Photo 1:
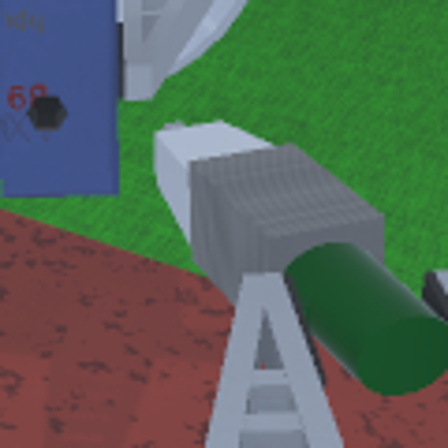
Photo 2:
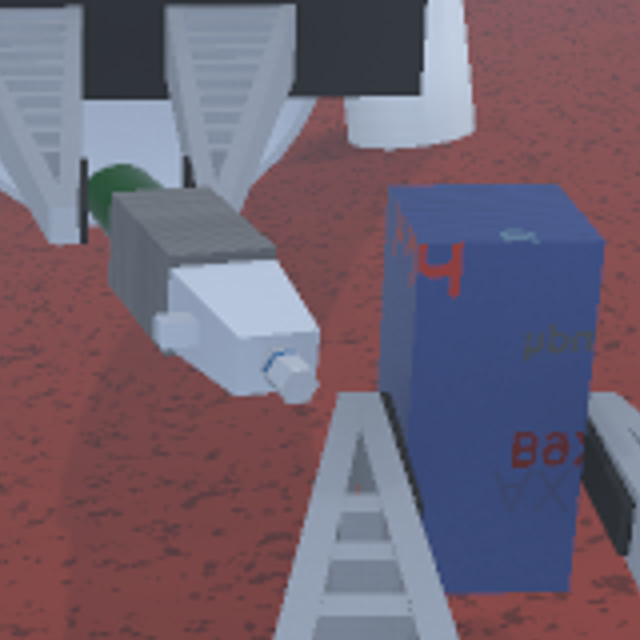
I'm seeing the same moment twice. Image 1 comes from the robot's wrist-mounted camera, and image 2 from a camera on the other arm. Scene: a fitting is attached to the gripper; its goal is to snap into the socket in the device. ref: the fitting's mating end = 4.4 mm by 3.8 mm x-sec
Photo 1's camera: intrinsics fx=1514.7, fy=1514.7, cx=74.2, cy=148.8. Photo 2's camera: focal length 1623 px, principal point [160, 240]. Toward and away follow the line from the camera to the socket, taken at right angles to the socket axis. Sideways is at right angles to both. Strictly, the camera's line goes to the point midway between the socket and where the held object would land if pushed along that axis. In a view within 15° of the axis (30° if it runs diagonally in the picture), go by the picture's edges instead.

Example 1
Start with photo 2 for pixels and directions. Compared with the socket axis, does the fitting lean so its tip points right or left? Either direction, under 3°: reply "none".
Right
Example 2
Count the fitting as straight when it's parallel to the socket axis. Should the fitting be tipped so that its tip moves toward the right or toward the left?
Its tip should move toward the left.
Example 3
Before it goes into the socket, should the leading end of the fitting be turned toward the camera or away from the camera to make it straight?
toward
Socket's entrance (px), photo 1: [47, 113]
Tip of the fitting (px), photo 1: [172, 136]
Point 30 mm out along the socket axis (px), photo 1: [46, 206]
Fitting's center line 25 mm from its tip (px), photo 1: [251, 209]
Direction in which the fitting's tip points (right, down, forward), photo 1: [-0.30, -0.34, 0.89]
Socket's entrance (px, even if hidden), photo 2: [470, 392]
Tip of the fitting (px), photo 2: [300, 387]
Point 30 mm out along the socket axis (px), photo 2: [412, 276]
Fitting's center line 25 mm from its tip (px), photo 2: [212, 293]
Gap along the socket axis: 5 mm
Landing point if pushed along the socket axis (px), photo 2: [306, 409]
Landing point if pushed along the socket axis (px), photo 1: [169, 122]
